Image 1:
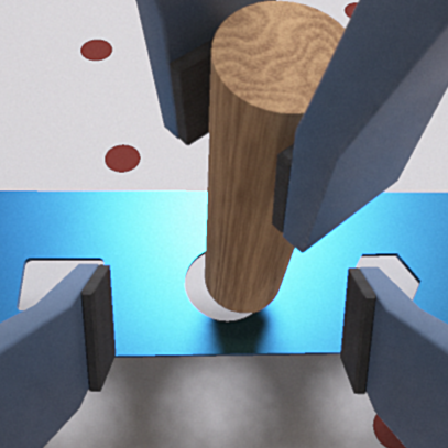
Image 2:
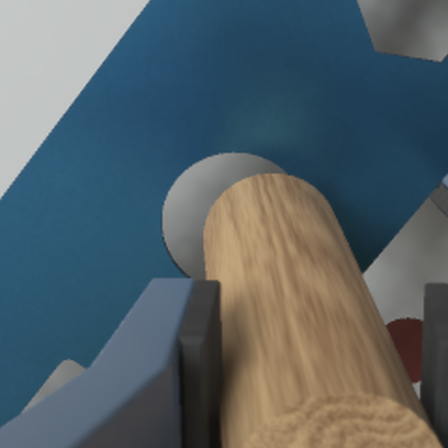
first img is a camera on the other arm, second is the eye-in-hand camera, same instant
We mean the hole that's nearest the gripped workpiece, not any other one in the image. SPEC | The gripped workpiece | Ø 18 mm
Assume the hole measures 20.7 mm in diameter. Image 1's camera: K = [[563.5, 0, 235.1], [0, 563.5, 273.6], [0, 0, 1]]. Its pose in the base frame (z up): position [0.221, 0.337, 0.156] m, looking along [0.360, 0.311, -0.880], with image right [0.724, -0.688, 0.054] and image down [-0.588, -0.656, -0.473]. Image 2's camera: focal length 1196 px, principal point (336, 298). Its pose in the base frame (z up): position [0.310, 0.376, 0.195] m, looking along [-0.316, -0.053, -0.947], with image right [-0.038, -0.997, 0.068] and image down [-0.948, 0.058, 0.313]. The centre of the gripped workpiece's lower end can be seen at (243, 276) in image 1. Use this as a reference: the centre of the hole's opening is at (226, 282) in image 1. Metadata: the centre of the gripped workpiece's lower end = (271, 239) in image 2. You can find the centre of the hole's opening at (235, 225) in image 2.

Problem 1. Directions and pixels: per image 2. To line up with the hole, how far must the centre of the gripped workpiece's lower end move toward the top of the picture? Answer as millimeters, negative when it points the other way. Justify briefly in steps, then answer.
Tip at (271, 239), hole at (235, 225)
Gap along the axis ≈ 9.3 mm
Pushed straight in, it lands at (270, 221)
Its miss has a component of 3.7 px toward the top of the picture
Scale that way ≈ 6.94 px/mm
Offset = 3.7 / 6.94 = 0.5 mm
Final answer: -0.5
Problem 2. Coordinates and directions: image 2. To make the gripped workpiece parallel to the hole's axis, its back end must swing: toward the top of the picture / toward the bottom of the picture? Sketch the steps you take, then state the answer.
Tip at (271, 239)
50 mm back along its center line: (314, 401)
If it were straight, that would be at (280, 382)
The difference has a component of 20.7 px toward the bottom of the picture
At about 9.93 px/mm, that's 20.7 / 9.93 = 2.1 mm
Its back end leans asin(2.1 / 50) = 2° that way, so its tip points toward the top of the picture
Final answer: up
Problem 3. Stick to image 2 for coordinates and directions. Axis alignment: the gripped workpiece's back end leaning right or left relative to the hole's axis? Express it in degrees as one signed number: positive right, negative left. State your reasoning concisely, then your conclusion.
Tip at (271, 239)
50 mm back along its center line: (314, 401)
If it were straight, that would be at (280, 382)
The difference has a component of 34.3 px right
At about 10.73 px/mm, that's 34.3 / 10.73 = 3.2 mm
Its back end leans asin(3.2 / 50) = 4° that way, so its tip points left
Final answer: 4
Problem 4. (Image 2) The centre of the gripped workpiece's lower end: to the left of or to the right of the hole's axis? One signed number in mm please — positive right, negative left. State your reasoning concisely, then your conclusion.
Tip at (271, 239), hole at (235, 225)
Gap along the axis ≈ 9.3 mm
Pushed straight in, it lands at (270, 221)
Its miss has a component of 34.5 px right
Scale that way ≈ 7.17 px/mm
Offset = 34.5 / 7.17 = 4.8 mm
Final answer: 4.8
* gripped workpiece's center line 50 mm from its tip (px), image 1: (269, 141)
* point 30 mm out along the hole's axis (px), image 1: (232, 212)
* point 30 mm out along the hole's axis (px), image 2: (232, 291)
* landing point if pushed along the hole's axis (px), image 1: (240, 294)
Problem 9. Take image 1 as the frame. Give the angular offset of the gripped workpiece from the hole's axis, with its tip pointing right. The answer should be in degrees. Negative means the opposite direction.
-1
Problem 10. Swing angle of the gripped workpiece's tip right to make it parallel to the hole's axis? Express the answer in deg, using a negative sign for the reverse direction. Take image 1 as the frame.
1
